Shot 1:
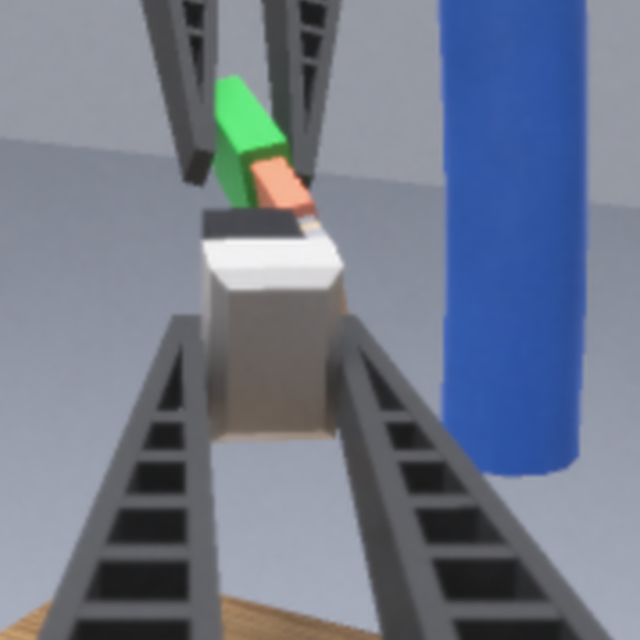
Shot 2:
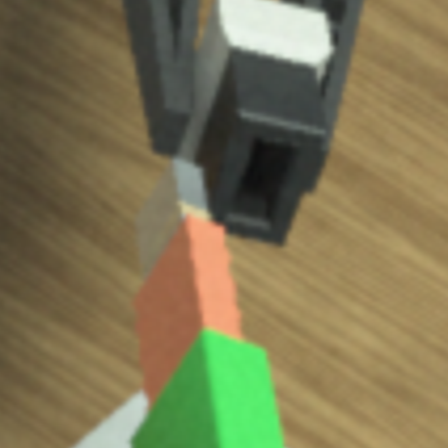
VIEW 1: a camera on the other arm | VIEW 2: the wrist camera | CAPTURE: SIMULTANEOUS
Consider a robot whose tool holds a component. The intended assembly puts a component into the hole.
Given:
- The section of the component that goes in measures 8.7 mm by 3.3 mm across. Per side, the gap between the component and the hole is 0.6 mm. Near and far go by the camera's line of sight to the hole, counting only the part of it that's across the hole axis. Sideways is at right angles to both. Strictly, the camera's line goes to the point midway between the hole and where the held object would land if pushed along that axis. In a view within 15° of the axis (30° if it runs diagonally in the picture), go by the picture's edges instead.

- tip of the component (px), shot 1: (330, 289)
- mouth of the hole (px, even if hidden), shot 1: (245, 272)
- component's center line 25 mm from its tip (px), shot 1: (289, 224)
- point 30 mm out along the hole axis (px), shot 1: (218, 197)
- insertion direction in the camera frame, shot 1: [0.08, 0.34, -0.94]
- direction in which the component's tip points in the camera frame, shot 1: [0.13, 0.33, -0.93]
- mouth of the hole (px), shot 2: (262, 182)
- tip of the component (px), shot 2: (167, 192)
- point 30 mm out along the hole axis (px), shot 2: (282, 345)
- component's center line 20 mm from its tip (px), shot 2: (182, 300)
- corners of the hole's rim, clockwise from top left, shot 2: (256, 139), (296, 148), (268, 224), (229, 216)
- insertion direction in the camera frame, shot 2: [-0.04, -0.65, 0.76]
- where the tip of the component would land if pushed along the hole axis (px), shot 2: (166, 184)
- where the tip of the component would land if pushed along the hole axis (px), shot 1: (332, 294)
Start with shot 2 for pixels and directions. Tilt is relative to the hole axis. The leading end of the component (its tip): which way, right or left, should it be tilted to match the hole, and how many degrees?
Right, 3°
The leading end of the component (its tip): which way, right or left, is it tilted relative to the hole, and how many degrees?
Left, 3°
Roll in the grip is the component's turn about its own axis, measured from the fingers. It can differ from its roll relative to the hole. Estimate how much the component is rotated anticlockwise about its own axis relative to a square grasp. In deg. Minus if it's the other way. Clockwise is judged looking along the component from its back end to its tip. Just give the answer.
-27
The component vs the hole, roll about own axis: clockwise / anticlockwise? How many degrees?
12° clockwise
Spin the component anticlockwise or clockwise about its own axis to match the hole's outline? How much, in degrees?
12° anticlockwise
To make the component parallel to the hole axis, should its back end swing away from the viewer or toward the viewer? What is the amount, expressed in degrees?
1° toward
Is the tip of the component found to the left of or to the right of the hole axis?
left
